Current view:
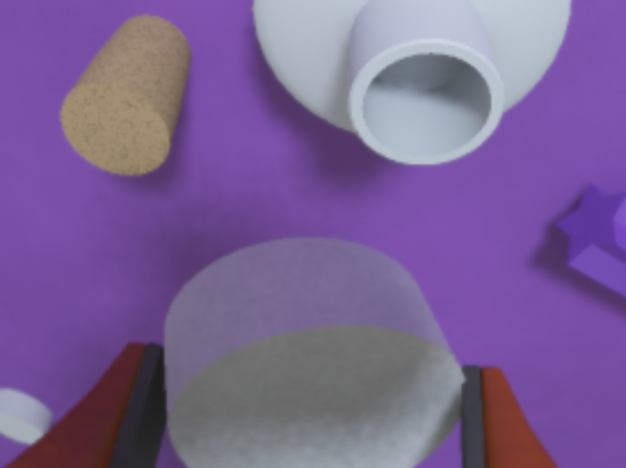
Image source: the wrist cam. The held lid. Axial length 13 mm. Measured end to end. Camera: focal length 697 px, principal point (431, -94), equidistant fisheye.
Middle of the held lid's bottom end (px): (297, 335)
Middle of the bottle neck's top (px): (427, 107)
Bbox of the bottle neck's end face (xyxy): [351, 43, 501, 164]
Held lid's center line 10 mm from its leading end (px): (316, 405)
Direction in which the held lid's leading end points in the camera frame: [-0.32, -0.19, 0.93]
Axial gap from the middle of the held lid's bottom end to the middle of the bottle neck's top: 41.0 mm
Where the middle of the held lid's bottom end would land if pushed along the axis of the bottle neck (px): (314, 113)
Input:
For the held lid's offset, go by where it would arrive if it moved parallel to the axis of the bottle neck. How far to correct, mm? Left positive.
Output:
-17.0 mm
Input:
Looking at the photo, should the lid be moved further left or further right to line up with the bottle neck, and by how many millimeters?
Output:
Further right, 17.0 mm
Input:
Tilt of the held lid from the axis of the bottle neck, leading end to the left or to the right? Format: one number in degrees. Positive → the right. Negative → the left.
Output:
-13
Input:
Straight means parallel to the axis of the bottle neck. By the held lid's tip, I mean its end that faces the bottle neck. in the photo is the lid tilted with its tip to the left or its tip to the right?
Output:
left
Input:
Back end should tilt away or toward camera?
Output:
away
